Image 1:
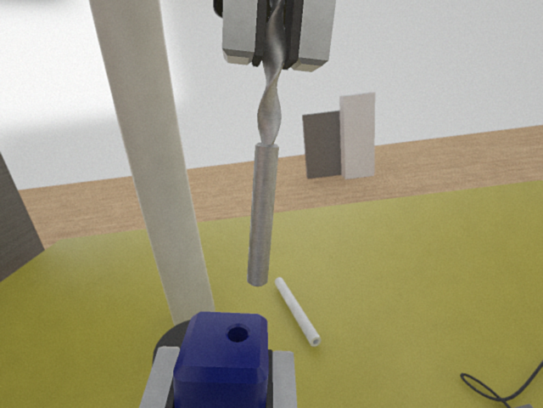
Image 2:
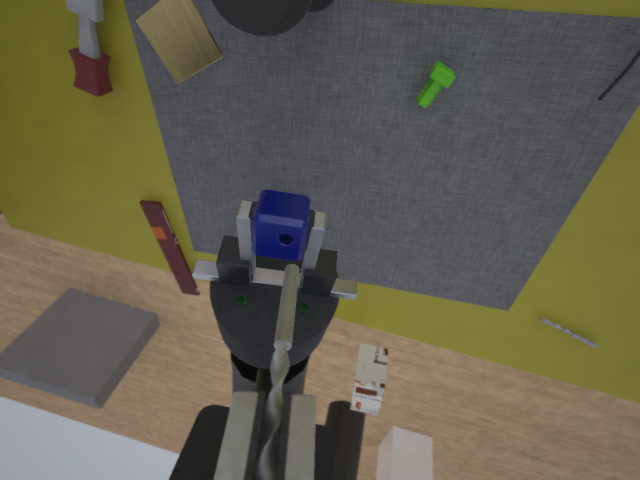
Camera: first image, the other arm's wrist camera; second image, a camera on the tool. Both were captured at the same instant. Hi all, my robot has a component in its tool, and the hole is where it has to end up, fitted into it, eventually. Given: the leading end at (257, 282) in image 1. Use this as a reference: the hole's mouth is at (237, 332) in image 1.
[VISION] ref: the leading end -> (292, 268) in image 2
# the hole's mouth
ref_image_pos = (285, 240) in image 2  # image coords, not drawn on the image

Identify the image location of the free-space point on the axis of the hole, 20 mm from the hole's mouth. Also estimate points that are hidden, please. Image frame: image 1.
(241, 264)
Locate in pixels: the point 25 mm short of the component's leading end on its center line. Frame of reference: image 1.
(264, 180)
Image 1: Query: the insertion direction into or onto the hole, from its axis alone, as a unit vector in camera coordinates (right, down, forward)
[-0.07, 0.94, 0.32]
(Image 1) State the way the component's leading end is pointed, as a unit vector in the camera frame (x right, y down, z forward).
[-0.08, 0.96, 0.28]
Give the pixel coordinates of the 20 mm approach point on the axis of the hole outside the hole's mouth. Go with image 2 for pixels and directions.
(279, 277)
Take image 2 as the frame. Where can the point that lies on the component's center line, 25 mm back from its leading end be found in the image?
(285, 324)
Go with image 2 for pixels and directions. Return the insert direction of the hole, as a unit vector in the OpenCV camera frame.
[0.03, -0.64, 0.76]
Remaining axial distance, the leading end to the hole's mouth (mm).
15.1 mm
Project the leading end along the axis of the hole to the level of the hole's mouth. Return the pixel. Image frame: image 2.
(296, 240)
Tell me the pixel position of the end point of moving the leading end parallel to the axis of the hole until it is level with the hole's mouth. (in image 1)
(253, 332)
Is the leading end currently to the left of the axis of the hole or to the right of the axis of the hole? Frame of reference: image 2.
Right
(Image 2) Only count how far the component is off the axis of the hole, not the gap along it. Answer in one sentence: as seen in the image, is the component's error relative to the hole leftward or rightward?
Its error is rightward.
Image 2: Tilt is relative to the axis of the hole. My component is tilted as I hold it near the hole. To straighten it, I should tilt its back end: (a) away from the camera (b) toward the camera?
a
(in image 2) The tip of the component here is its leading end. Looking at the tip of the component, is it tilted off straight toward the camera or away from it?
Away
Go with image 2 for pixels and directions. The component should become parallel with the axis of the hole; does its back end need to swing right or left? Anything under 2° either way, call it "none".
none
